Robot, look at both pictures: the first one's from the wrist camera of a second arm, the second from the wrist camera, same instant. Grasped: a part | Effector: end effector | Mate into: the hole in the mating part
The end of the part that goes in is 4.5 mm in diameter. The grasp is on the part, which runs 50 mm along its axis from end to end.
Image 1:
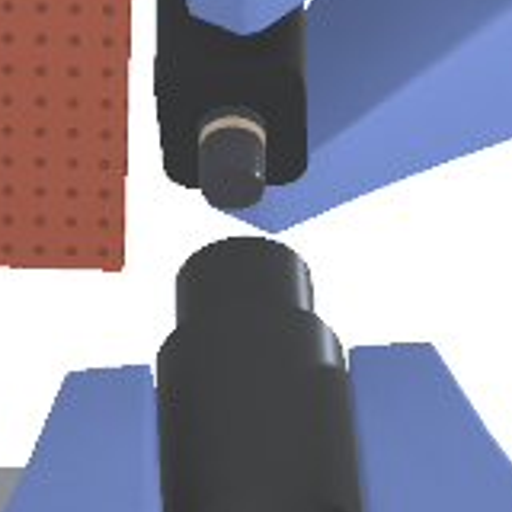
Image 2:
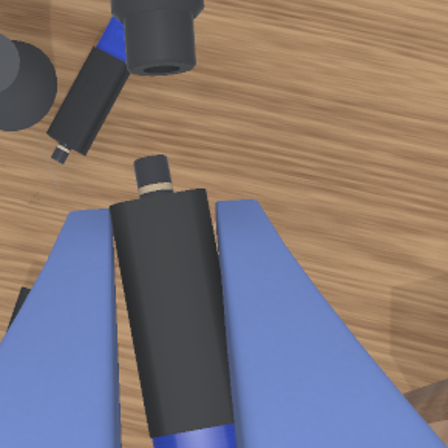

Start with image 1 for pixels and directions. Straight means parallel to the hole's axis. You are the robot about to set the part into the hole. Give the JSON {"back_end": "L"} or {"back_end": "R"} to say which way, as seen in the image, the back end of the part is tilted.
{"back_end": "R"}

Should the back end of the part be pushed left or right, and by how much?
Left, 3.3°

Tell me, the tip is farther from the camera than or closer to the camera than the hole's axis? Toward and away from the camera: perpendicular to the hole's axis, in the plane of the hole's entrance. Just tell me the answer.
farther

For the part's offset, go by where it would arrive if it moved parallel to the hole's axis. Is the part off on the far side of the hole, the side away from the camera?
Yes

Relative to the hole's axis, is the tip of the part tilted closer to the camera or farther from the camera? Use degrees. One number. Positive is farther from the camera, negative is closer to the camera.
6.5

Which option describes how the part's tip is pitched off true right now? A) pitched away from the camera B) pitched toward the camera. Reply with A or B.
A
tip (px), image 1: (232, 189)
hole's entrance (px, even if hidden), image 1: (242, 282)
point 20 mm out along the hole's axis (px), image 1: (226, 79)
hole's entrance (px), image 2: (161, 69)
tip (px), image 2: (150, 158)
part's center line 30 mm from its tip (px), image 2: (192, 391)
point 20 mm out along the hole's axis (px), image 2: (171, 226)
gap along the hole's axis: 11 mm
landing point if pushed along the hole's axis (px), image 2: (144, 71)
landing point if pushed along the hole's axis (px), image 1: (242, 307)

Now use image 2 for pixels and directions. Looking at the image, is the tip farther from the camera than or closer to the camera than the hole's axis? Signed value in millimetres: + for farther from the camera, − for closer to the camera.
0
